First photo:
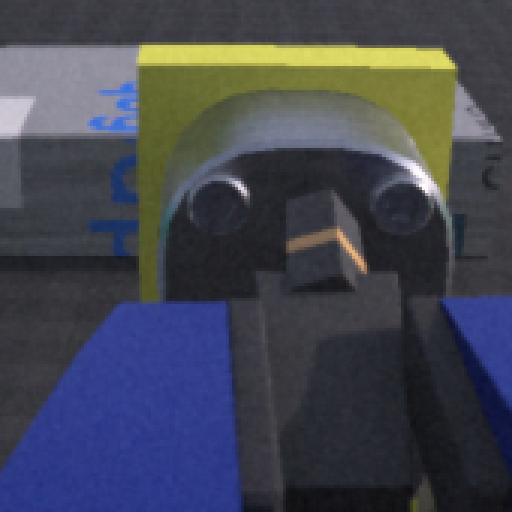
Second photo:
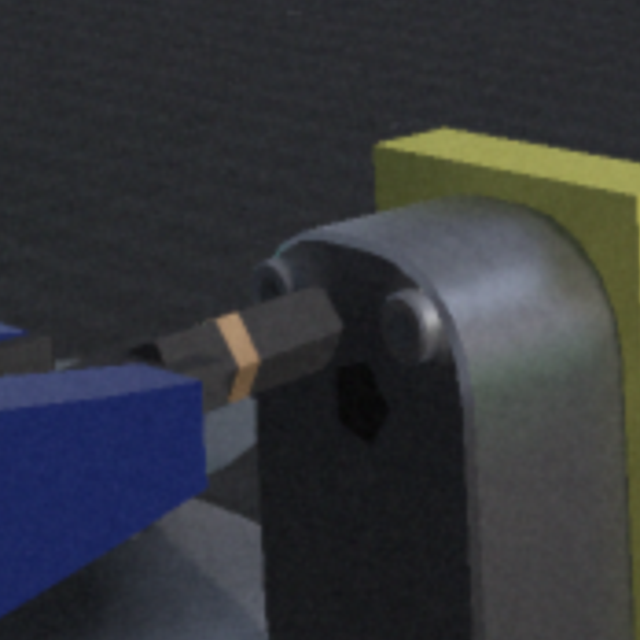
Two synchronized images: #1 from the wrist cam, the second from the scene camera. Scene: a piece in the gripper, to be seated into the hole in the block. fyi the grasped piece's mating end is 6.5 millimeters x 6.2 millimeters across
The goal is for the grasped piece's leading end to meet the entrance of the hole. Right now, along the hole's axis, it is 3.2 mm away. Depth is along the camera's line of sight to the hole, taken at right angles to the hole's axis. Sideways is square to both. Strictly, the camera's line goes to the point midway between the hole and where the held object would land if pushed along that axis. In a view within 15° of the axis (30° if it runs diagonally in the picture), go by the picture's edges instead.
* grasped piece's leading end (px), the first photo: (317, 217)
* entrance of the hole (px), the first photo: (315, 275)
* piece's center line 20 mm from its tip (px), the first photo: (330, 342)
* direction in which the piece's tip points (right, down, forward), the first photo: [-0.04, -0.48, 0.87]
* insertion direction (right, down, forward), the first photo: [-0.09, -0.41, 0.91]
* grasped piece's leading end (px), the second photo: (321, 320)
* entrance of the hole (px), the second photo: (360, 401)
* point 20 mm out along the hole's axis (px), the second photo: (154, 464)
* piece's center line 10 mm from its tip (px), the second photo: (216, 358)
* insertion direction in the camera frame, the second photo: [0.75, -0.05, 0.66]
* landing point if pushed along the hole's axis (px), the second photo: (352, 312)
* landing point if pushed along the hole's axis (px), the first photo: (314, 203)

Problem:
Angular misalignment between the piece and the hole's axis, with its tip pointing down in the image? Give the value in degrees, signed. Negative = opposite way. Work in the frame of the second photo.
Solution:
-4

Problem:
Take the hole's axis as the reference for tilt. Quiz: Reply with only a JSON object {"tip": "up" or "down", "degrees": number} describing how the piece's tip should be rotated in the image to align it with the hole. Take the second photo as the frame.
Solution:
{"tip": "down", "degrees": 4}

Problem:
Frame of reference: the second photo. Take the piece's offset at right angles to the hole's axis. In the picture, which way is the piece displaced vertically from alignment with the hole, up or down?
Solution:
Up

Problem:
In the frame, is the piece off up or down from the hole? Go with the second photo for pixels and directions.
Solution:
up

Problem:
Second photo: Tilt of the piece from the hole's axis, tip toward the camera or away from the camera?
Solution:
toward
